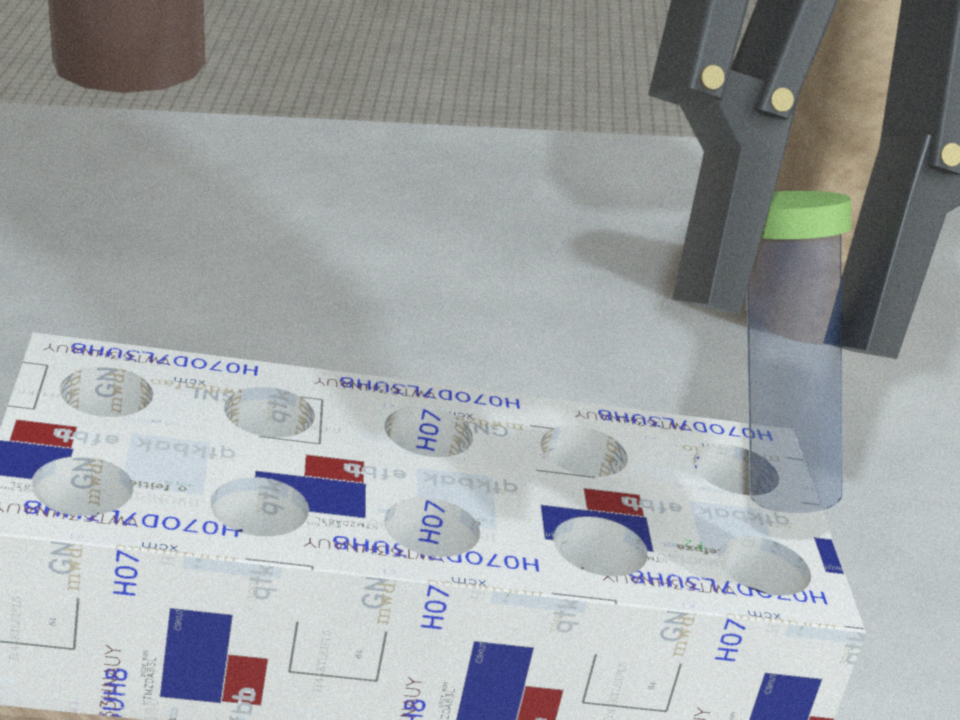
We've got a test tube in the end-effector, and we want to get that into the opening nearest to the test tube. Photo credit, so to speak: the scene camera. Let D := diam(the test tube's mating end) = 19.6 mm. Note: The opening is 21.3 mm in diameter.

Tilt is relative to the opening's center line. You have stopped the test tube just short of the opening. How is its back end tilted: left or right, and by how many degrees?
Left, 17°
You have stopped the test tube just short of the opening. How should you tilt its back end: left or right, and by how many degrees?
Right, 17°
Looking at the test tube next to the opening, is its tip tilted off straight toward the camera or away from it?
Its tip is tilted off toward the camera.
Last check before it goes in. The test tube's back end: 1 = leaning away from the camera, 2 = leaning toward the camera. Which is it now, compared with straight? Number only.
1
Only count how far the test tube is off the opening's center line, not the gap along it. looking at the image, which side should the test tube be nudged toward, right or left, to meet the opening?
left
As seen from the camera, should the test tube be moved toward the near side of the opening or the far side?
far
